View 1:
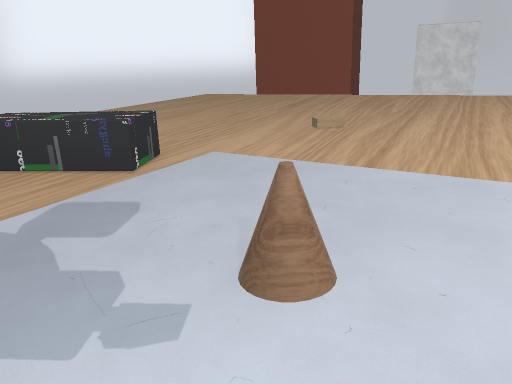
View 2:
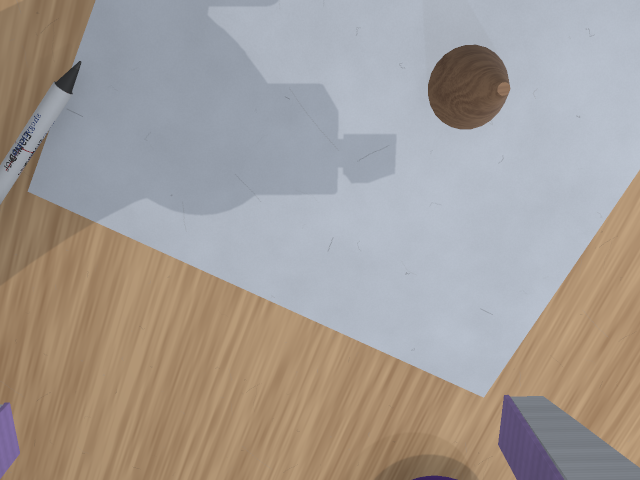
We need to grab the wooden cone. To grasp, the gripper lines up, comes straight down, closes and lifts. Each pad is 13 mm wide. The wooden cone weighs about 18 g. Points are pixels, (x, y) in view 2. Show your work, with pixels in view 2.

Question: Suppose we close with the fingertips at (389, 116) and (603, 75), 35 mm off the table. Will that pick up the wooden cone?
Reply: Way in: clear.
The fingers overlap it by 17 mm from their tips.
Width at the pads: 17 mm
Once gripped, the pads press on it about 20° from head-on.
Weight: about 18 g
Center of mass: (477, 88), 3 mm horizontally from the middle of where it's gripped
The pads can hold that.
Answer: Yes.
